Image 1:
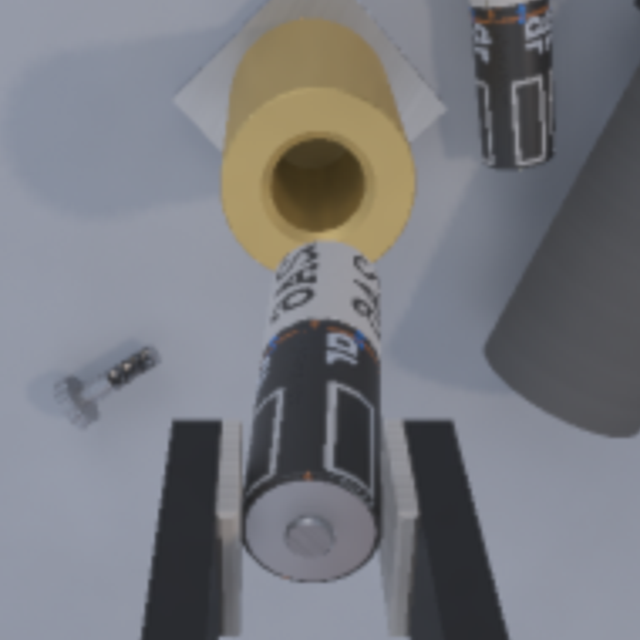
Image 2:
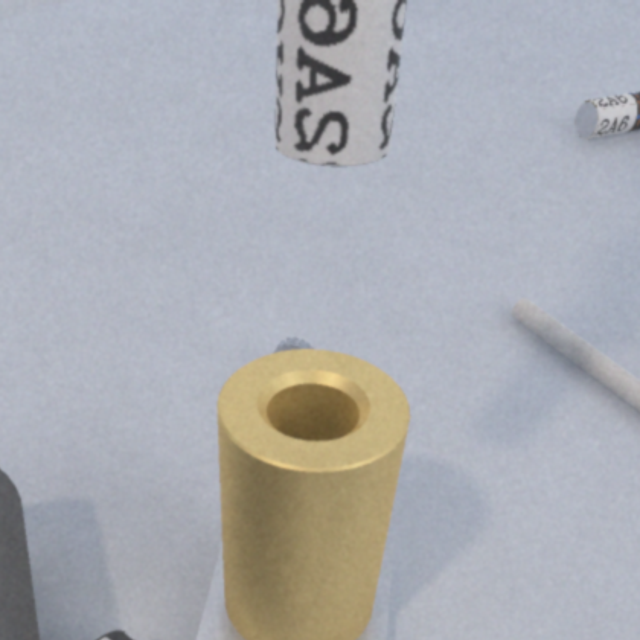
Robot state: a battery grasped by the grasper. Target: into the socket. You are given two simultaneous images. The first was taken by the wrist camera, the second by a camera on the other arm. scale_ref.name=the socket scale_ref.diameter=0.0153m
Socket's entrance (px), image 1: x=318, y=189
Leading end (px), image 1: x=325, y=289
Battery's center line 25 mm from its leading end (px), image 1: x=319, y=393
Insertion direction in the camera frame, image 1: [0.00, -0.57, 0.82]
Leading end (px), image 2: x=332, y=150
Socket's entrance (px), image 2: x=313, y=404
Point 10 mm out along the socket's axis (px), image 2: x=317, y=350
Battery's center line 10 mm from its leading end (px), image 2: x=338, y=55
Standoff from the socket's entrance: 38.6 mm
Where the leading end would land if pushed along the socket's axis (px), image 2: x=313, y=402
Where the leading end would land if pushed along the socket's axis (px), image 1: x=316, y=192
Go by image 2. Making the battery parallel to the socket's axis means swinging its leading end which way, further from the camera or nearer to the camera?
Further
